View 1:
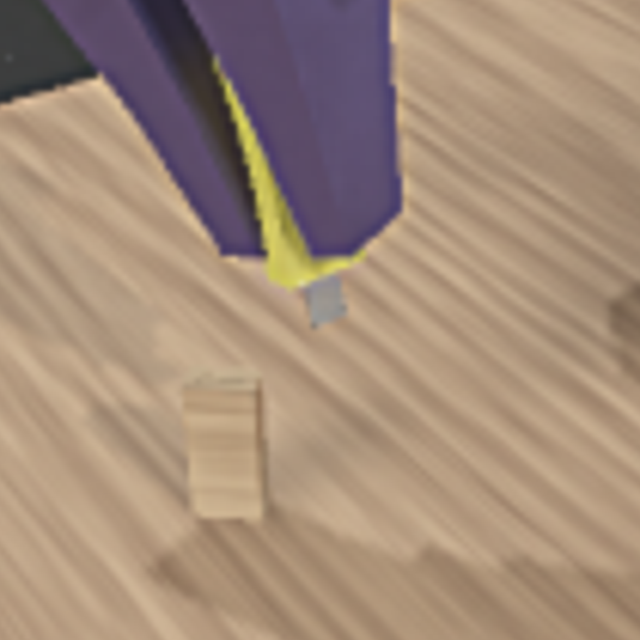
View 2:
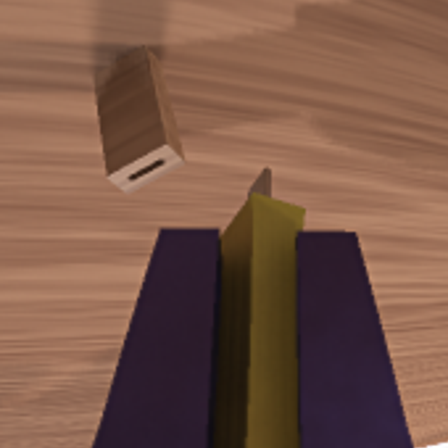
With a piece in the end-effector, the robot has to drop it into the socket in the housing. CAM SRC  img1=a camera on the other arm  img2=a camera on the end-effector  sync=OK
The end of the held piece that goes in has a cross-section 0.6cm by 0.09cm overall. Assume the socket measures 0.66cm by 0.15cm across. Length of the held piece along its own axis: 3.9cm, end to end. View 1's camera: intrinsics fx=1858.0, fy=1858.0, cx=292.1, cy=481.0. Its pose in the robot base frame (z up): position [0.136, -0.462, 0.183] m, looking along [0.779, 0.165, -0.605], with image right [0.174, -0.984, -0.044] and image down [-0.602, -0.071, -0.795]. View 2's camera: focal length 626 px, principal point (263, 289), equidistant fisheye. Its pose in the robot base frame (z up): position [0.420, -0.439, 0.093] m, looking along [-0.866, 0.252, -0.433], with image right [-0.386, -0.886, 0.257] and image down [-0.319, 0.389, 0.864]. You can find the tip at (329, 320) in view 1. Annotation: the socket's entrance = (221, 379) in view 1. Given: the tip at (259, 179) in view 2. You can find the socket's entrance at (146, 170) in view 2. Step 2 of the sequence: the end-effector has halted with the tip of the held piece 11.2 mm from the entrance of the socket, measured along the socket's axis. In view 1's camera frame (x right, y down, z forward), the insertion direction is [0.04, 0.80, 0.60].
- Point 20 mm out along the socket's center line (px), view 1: (211, 259)
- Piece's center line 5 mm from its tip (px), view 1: (321, 287)
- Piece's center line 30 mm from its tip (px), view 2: (255, 390)
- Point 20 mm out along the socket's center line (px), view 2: (170, 283)
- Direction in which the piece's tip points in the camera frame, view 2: [0.01, -0.87, 0.50]
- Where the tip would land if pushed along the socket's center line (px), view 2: (240, 121)
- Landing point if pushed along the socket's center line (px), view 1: (332, 386)
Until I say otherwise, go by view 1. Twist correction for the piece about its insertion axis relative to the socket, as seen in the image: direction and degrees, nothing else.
clockwise 41°
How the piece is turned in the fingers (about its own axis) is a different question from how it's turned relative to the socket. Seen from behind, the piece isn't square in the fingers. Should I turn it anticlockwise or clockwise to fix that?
anticlockwise
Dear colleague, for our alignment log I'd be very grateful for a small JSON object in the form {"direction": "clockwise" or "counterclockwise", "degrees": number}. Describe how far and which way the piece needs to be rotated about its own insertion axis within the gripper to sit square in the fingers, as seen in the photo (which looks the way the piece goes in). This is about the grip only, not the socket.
{"direction": "counterclockwise", "degrees": 24}
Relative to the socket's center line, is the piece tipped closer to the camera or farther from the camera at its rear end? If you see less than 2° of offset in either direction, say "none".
Farther
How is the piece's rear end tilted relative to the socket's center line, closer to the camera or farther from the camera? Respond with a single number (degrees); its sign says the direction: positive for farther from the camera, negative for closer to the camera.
12
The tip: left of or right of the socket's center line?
Right
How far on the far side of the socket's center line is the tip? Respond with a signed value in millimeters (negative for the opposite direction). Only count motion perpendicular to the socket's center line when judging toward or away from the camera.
-3.4
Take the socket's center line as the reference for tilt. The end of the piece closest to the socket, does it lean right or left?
It leans right.
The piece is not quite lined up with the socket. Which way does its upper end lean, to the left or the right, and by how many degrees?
To the left, 11°
